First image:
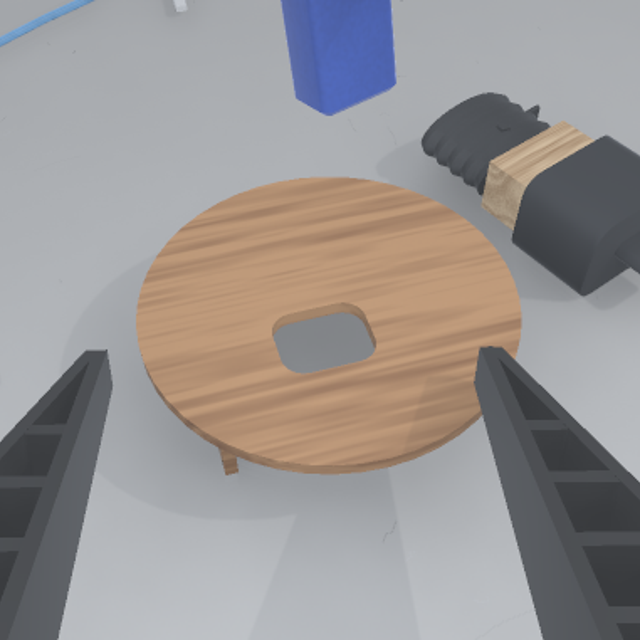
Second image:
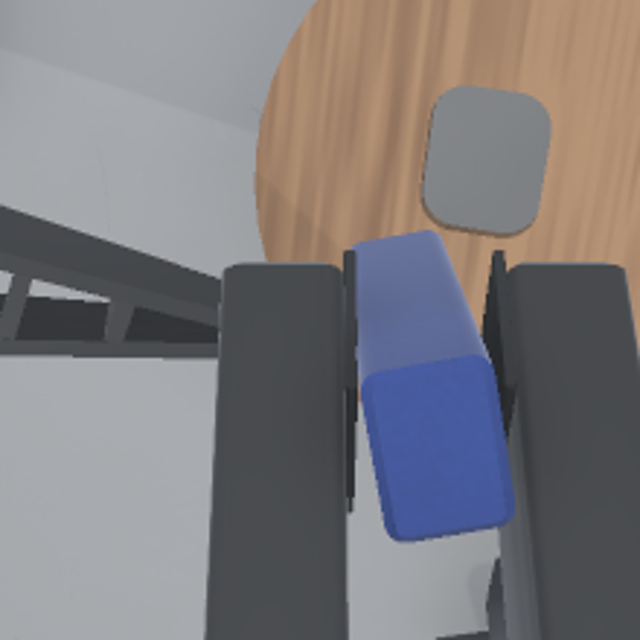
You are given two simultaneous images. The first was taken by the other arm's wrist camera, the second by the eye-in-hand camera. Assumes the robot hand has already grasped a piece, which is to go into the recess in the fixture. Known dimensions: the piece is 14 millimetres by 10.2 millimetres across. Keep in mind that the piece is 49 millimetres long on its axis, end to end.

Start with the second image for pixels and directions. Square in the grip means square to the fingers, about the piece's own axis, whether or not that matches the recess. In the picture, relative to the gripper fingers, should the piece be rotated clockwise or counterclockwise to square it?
It should be rotated clockwise.
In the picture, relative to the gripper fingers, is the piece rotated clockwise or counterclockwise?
It's rotated counterclockwise.
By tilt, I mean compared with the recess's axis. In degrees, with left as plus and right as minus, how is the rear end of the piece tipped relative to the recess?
-12°
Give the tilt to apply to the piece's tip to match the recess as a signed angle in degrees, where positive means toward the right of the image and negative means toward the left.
+12°
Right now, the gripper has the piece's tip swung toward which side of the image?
Left
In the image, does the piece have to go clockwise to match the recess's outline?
Yes.
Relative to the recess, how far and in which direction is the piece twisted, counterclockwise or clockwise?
It's twisted 17° counterclockwise.
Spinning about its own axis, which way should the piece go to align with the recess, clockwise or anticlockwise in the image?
It should go clockwise.
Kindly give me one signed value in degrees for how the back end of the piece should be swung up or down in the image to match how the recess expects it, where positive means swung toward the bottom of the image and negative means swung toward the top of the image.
+3°
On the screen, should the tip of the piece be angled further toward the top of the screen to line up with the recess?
Yes
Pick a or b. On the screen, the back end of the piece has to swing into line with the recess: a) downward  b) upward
a
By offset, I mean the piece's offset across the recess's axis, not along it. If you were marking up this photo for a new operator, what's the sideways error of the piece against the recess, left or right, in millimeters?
Left, 2 mm
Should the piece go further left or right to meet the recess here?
right
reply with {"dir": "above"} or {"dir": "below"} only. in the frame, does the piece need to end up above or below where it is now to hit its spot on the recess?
{"dir": "above"}
